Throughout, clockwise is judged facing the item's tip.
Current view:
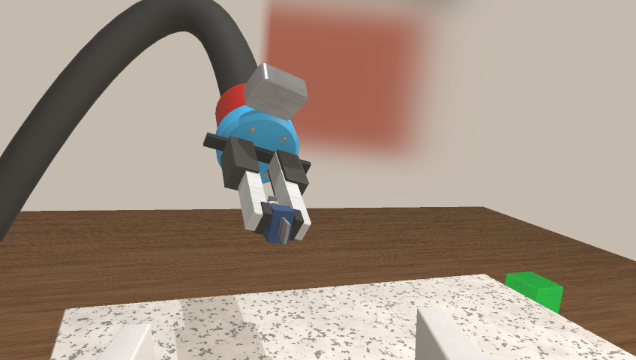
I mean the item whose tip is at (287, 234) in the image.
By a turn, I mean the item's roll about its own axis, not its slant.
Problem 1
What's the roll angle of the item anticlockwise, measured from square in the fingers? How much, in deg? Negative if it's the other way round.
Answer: 7
